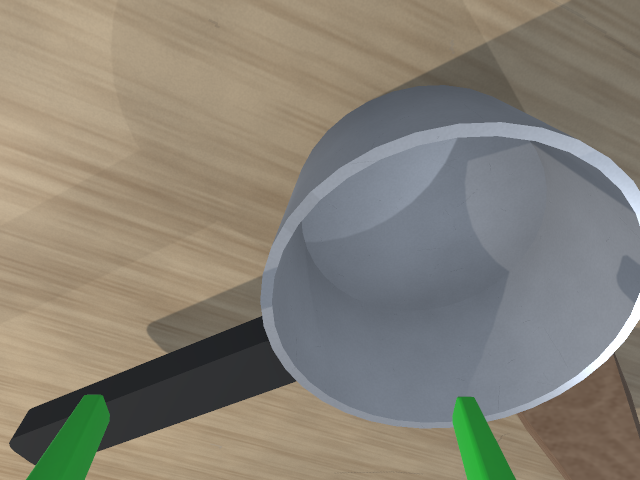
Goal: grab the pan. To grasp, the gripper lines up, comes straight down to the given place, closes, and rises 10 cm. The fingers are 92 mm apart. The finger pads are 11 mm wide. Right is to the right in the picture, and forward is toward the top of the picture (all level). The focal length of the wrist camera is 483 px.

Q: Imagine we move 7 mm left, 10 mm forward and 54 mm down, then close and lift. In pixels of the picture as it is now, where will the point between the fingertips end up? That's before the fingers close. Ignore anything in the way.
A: (269, 257)

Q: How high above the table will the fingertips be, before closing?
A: 33 mm

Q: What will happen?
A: It's held firmly, and lifts cleanly.

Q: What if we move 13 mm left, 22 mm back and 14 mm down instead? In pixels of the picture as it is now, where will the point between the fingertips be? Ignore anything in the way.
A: (243, 415)
